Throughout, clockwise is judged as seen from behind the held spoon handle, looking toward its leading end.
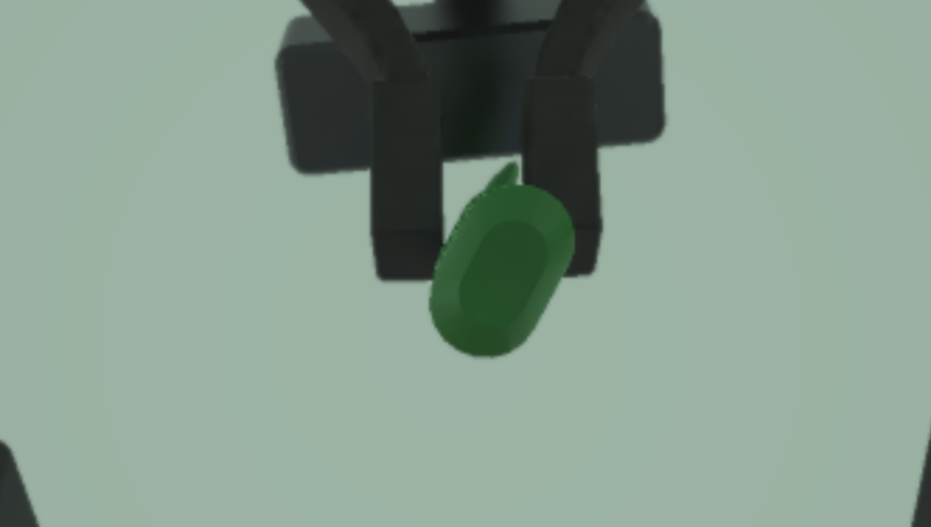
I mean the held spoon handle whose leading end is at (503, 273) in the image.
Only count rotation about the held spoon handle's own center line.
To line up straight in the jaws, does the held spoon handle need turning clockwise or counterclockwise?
clockwise

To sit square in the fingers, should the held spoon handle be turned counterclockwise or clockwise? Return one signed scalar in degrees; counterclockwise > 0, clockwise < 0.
-30

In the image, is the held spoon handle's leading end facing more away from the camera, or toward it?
toward
